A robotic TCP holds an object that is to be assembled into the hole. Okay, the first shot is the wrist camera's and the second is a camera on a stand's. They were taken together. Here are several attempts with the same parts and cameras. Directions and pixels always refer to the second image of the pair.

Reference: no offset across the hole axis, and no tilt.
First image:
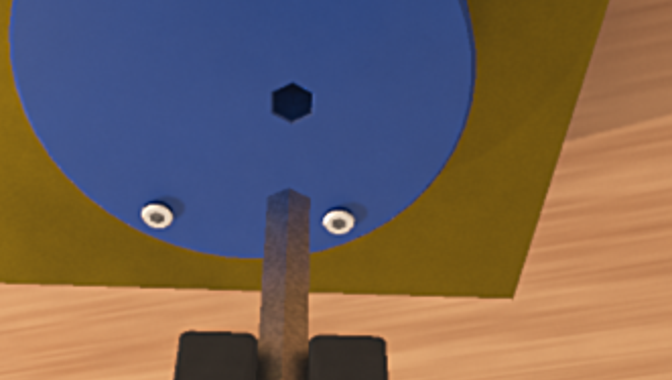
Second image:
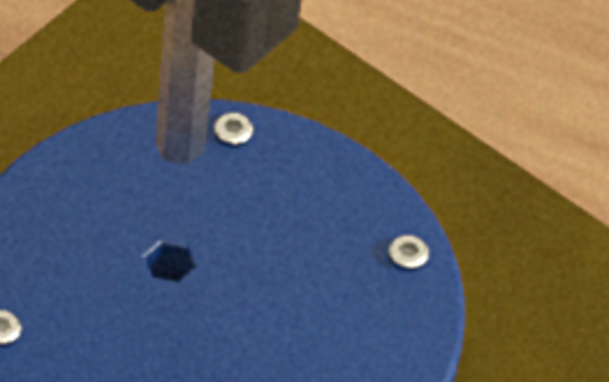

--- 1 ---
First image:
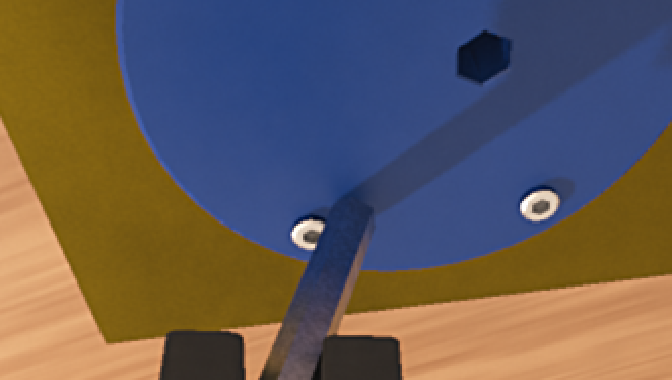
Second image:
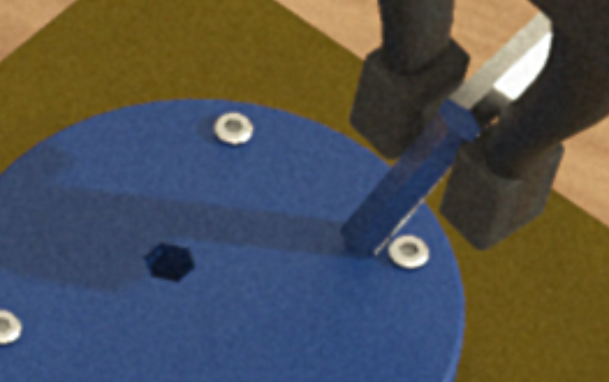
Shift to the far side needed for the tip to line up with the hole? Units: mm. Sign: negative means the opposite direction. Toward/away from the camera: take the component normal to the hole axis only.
-8.2
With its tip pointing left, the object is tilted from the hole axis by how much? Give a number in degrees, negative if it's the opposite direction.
13.9
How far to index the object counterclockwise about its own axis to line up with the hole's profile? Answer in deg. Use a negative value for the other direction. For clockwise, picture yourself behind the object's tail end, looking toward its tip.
-0.6
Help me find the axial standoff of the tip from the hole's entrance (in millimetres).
1.2 mm

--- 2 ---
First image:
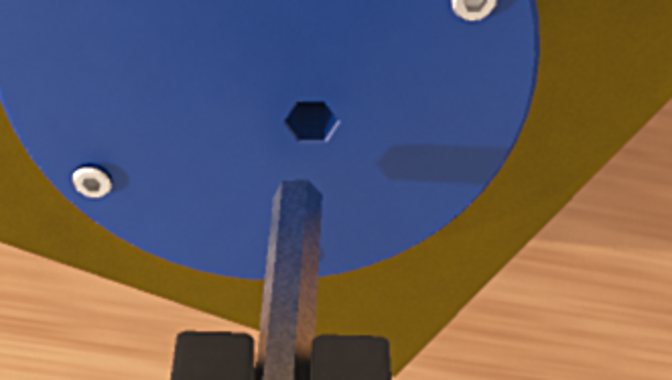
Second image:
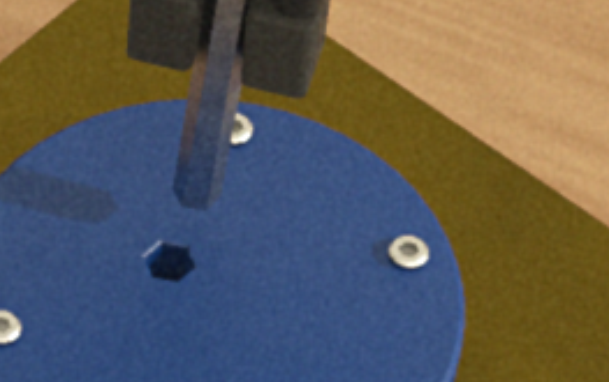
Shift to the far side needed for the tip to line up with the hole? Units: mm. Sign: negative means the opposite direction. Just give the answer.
-6.7
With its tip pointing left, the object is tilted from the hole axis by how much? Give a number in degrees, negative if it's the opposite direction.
3.0
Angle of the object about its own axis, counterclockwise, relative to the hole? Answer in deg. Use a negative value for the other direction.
4.9
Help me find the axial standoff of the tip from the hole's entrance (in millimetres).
8.5 mm

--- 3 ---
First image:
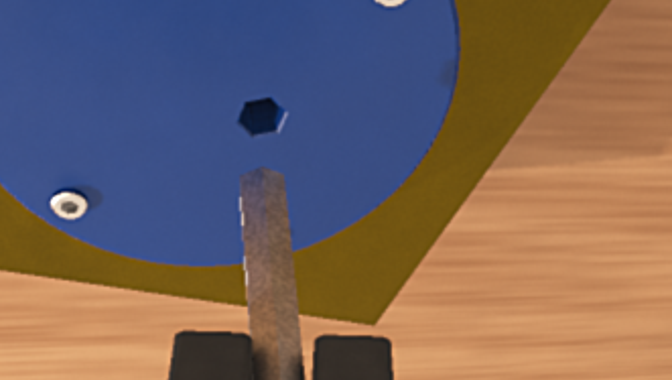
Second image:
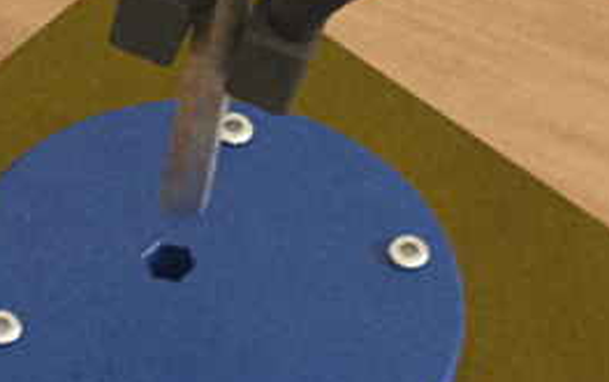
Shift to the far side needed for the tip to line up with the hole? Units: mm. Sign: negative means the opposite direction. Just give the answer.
3.2
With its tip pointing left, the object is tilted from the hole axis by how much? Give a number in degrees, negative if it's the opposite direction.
4.3
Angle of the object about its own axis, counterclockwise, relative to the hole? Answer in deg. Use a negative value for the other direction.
20.0
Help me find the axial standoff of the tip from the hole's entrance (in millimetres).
18.3 mm

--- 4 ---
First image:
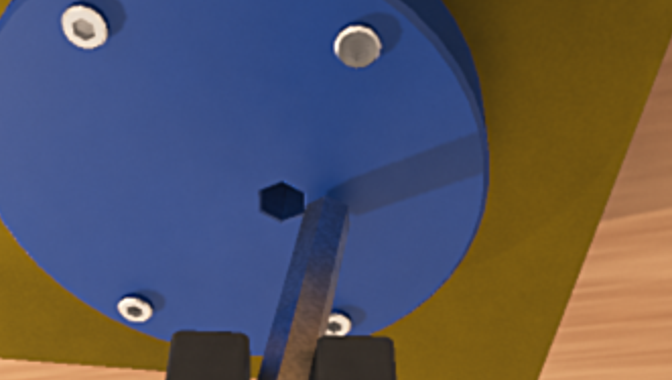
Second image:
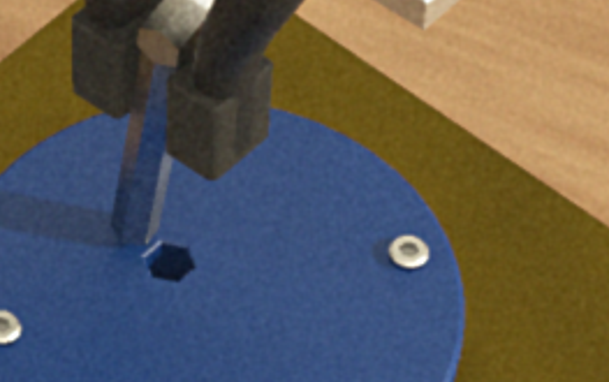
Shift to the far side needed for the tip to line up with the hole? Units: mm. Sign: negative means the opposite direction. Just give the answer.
-4.5
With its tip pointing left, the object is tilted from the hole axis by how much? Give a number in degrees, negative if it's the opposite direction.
3.8
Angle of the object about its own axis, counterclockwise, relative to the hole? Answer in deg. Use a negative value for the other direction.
9.2
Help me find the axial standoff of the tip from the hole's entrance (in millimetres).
1.9 mm

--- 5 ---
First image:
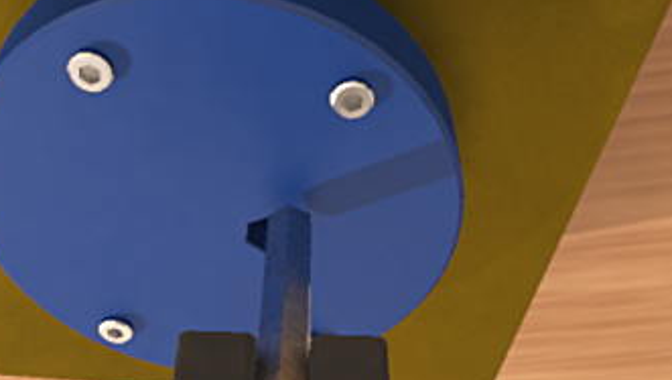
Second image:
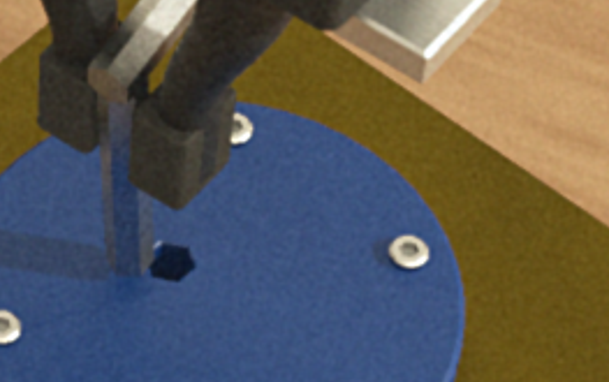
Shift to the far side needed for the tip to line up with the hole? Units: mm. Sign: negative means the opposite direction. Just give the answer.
2.7
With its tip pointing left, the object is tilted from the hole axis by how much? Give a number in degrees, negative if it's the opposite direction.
-3.4
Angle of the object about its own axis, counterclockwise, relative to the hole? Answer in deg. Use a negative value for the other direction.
8.9
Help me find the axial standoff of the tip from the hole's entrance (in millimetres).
2.9 mm
